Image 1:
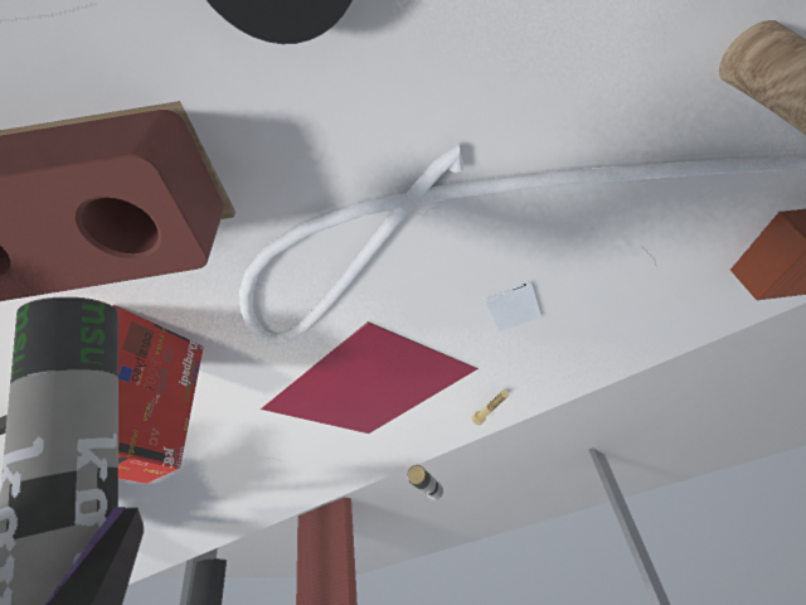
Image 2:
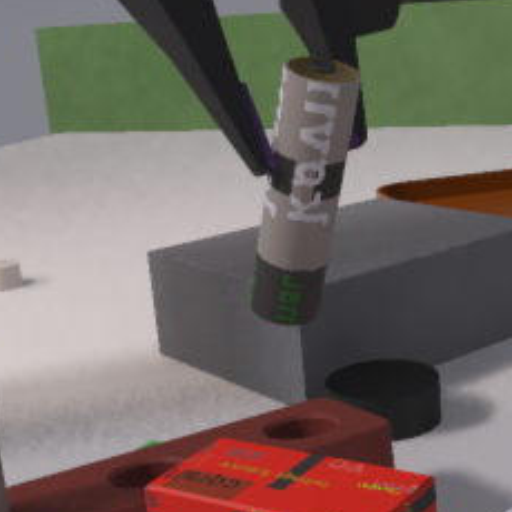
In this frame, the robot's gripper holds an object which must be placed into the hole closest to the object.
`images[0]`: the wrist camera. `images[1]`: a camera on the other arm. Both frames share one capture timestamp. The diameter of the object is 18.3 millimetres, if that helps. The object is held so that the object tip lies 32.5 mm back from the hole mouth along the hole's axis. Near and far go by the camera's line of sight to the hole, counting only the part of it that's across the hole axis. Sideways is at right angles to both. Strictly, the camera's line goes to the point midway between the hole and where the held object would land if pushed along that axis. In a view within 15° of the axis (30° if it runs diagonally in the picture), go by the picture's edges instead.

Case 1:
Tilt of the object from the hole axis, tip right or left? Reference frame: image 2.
Left

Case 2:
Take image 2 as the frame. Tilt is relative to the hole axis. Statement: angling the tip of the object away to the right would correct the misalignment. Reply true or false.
true

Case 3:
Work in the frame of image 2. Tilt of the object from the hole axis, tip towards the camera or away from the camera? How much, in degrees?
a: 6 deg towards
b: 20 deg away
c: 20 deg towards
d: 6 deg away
b

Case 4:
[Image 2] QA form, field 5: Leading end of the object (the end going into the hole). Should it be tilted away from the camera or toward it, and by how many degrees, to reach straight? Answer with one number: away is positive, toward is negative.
-20°
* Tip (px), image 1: (70, 312)
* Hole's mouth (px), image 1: (119, 229)
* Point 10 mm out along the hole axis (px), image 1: (106, 251)
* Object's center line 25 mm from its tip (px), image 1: (65, 423)
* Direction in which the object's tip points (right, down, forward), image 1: [-0.23, -0.91, 0.34]
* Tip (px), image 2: (284, 308)
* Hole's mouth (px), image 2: (300, 426)
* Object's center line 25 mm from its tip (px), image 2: (298, 223)
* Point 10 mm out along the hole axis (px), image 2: (295, 390)
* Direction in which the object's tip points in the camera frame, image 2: [-0.16, 0.85, 0.50]
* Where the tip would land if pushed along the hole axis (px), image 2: (300, 426)
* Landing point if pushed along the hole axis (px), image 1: (119, 229)

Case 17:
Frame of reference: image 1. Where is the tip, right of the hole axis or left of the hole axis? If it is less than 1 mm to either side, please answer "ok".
ok

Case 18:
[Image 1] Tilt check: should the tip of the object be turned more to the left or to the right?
right
